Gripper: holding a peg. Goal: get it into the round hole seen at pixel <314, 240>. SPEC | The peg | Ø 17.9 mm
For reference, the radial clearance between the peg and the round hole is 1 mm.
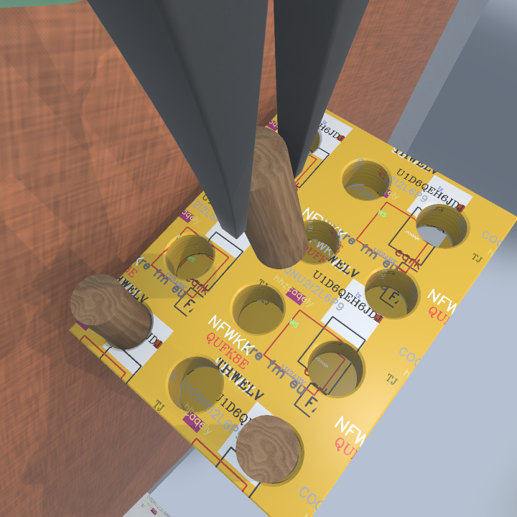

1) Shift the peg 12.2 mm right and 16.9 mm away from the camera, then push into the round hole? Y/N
No. Tilt the peg's tail end 6 degrees right, pivoting on its tip. Then make that move, and guide it straight in.

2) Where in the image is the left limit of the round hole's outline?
(289, 240)

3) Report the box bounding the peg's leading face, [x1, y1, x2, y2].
[253, 219, 307, 269]

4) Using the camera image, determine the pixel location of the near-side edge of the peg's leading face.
(280, 269)

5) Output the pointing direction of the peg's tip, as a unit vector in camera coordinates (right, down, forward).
[0.18, 0.37, 0.91]

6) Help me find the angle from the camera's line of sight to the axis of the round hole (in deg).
26 degrees

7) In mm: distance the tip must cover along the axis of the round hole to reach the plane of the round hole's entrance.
32.3 mm

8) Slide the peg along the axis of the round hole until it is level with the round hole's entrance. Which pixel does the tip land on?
(283, 279)
